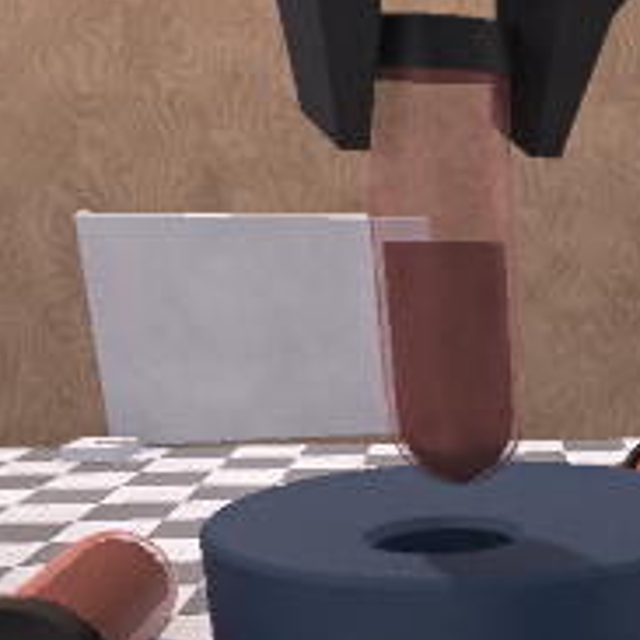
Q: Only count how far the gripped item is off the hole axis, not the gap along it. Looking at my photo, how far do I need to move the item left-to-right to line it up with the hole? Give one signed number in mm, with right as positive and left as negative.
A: -3.4 mm
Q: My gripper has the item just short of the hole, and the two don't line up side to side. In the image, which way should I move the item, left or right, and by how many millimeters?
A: Left, 3.4 mm
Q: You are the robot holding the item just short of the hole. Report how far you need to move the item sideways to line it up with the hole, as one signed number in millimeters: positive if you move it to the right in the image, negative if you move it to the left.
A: -3.4 mm
